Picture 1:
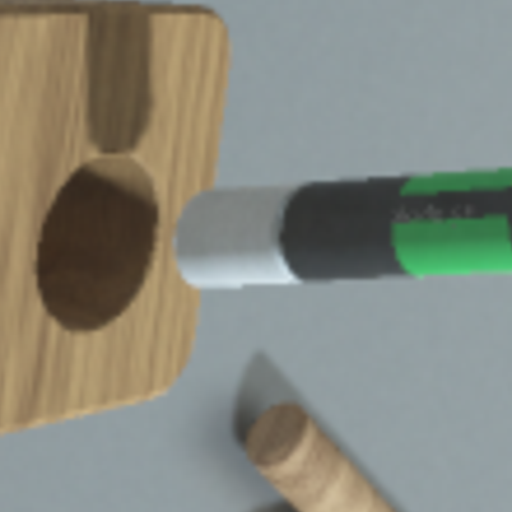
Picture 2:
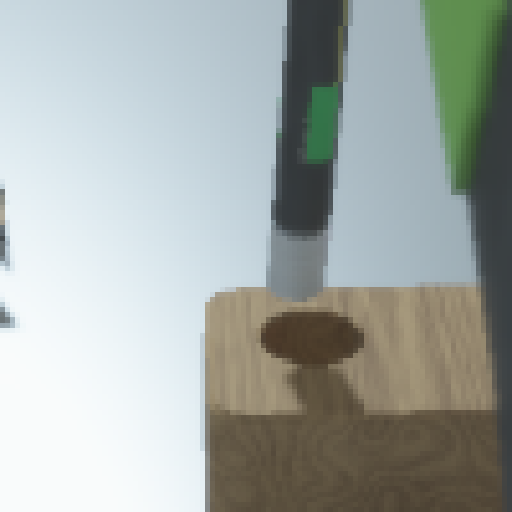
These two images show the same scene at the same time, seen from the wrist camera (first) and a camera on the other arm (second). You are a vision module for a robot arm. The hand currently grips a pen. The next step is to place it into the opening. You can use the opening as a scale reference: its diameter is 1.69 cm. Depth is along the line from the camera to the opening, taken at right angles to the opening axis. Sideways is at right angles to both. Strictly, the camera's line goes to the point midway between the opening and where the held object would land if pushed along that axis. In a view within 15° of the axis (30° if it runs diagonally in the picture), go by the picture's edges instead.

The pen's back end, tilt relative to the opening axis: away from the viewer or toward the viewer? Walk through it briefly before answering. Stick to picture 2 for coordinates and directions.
Leading end at (294, 288)
30 mm back along its center line: (308, 131)
If it were straight, that would be at (300, 117)
The difference has a component of 11.5 px toward the viewer
At about 2.79 px/mm, that's 11.5 / 2.79 = 4.1 mm
Its back end leans asin(4.1 / 30) = 8° that way, so its leading end points away from the viewer
=> Toward
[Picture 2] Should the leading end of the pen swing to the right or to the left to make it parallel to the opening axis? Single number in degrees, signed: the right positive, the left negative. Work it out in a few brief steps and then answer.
Leading end at (294, 288)
30 mm back along its center line: (308, 131)
If it were straight, that would be at (300, 117)
The difference has a component of 8.8 px to the right
At about 6.6 px/mm, that's 8.8 / 6.6 = 1.3 mm
Its back end leans asin(1.3 / 30) = 2° that way, so its leading end points to the left
=> 2
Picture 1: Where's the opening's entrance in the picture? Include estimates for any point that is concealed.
(101, 240)
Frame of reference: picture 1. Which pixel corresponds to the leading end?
(198, 238)
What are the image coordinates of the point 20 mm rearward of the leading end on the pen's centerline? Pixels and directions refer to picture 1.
(359, 228)
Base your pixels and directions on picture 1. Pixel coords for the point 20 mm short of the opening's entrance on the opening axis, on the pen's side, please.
(260, 260)
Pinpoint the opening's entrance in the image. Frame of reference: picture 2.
(311, 336)
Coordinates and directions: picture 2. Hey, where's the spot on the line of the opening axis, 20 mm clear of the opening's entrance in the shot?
(316, 228)
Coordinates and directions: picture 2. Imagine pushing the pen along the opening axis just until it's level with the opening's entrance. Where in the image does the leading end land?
(292, 339)
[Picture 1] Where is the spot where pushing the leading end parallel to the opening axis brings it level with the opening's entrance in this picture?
(124, 229)
